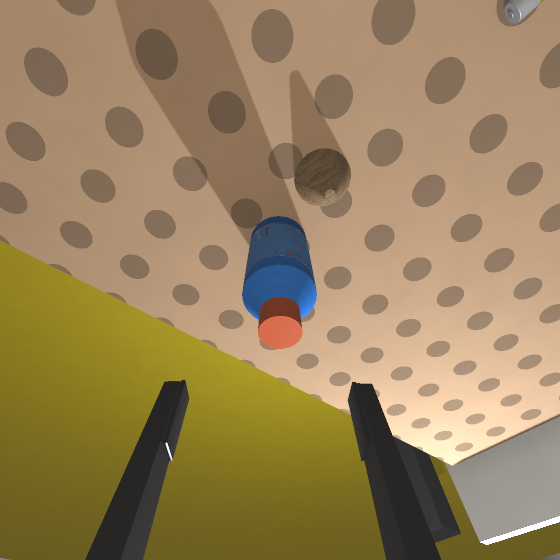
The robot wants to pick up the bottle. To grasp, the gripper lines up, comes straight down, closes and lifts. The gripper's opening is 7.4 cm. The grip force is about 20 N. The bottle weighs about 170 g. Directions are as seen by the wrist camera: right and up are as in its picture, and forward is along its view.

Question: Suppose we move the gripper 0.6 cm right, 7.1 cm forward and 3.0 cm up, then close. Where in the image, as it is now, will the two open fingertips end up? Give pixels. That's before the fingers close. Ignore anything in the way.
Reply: (227, 308) and (333, 310)

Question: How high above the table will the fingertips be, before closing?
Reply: 10.3 cm

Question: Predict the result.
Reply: It's held firmly, and lifts cleanly.
